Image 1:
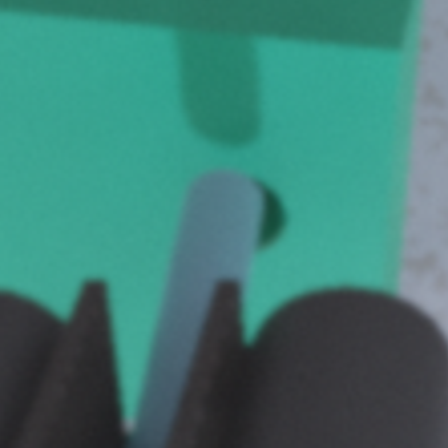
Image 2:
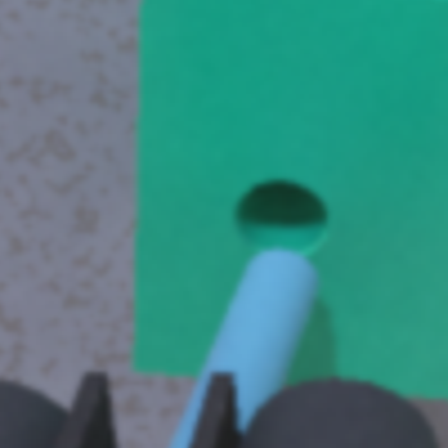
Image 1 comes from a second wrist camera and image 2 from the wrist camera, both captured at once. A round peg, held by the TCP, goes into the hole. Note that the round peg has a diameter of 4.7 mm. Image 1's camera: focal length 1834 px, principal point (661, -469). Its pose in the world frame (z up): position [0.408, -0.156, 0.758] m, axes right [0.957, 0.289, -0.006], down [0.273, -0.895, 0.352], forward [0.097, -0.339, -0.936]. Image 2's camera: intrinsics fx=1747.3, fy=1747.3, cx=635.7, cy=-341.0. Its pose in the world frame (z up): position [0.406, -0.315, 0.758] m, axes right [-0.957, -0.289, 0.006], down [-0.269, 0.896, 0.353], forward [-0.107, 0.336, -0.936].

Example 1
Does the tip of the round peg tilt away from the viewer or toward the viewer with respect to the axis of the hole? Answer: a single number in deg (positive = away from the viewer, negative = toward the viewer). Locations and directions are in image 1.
2

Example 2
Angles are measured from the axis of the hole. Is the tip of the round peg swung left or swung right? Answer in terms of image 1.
It's swung left.

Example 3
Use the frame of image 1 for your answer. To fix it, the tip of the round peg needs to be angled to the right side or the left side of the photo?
It needs to be angled to the right side.

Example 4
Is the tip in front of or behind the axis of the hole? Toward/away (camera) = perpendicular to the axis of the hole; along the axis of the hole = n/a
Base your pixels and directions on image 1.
in front

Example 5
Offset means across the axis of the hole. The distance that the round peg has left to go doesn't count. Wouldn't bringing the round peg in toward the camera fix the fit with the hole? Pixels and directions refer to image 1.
No

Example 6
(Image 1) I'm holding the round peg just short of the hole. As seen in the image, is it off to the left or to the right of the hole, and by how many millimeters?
To the left, 1 mm

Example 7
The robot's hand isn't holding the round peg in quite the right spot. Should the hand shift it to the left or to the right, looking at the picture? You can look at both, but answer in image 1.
It should shift it to the right.
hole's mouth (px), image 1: (238, 215)
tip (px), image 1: (223, 201)
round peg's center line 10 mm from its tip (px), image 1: (198, 326)
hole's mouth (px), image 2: (282, 219)
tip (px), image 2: (282, 280)
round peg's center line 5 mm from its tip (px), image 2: (259, 337)
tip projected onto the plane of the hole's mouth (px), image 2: (288, 257)
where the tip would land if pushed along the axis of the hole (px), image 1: (231, 177)

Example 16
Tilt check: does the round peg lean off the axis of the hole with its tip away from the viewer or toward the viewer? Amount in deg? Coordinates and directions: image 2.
toward, 2°

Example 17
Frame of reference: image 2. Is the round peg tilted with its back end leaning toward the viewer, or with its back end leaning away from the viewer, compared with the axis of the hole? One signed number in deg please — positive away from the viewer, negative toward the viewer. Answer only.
2
